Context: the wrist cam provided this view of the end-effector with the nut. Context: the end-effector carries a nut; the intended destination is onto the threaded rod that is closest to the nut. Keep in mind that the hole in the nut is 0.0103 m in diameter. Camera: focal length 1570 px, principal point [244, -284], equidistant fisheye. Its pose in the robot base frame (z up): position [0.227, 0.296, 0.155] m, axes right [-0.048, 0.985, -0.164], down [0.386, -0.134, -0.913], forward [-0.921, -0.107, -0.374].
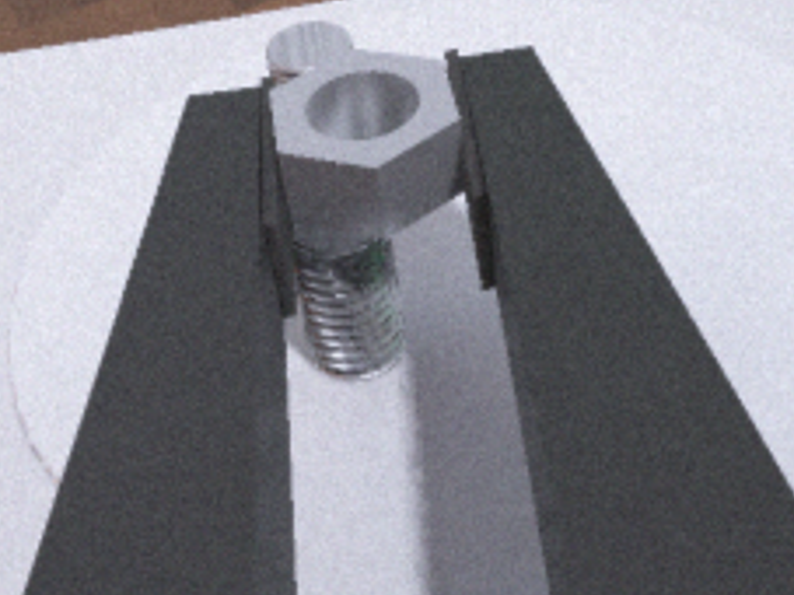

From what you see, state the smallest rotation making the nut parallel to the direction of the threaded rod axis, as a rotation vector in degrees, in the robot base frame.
[0, 0, 0]
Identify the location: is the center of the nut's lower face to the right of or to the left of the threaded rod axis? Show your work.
Leading end at [374, 177], threaded rod at [335, 218]
Gap along the axis ≈ 5.1 mm
Pushed straight on, it lands at [380, 218]
Its miss has a component of 44.4 px to the right
Scale that way ≈ 10.68 px/mm
Offset = 44.4 / 10.68 = 4.2 mm
Final answer: right
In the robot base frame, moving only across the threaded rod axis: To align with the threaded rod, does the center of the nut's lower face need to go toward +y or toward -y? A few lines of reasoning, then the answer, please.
Move to the right ≈ -4.2 mm, along [-0.10, 1.00, 0.00]
Move further from the camera ≈ 1.0 mm, along [-1.00, -0.10, 0.00]
y: -4.2 × 1.0 + 1.0 × -0.1 = -4.3 mm
Final answer: -y
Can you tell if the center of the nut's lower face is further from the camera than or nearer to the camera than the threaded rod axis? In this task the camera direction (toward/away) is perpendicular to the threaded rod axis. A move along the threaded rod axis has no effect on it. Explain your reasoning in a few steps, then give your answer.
Leading end at [374, 177], threaded rod at [335, 218]
Gap along the axis ≈ 5.1 mm
Pushed straight on, it lands at [380, 218]
Its miss has a component of 7.0 px nearer to the camera
Scale that way ≈ 6.85 px/mm
Offset = 7.0 / 6.85 = 1.0 mm
Final answer: nearer
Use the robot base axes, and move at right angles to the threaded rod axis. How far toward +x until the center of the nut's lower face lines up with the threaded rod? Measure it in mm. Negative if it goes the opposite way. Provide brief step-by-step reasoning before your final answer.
Move to the right ≈ -4.2 mm, along [-0.10, 1.00, 0.00]
Move further from the camera ≈ 1.0 mm, along [-1.00, -0.10, 0.00]
x: -4.2 × -0.1 + 1.0 × -1.0 = -0.6 mm
Final answer: -0.6
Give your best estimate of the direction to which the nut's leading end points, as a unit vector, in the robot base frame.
[0.00, 0.00, -1.00]
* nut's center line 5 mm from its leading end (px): [367, 135]
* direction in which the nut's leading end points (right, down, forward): [0.17, 0.91, 0.37]
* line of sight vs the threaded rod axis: 49°
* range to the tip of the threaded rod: 15.0 cm
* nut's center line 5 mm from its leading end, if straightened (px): [367, 135]
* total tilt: 0°
